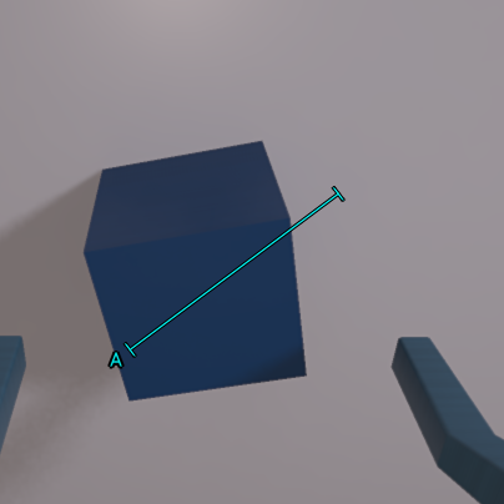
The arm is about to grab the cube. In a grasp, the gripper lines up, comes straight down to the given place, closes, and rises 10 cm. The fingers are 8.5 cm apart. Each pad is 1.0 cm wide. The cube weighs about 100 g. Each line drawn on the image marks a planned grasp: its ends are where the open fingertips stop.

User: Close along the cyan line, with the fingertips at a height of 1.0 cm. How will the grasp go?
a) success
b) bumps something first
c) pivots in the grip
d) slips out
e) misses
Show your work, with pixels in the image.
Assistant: Open fingertips: [130, 349] and [338, 193]
Way in: clear.
The fingers overlap it by 3.8 cm from their tips.
They meet a corner or a slope.
That's too steep for friction to hold.
Answer: d
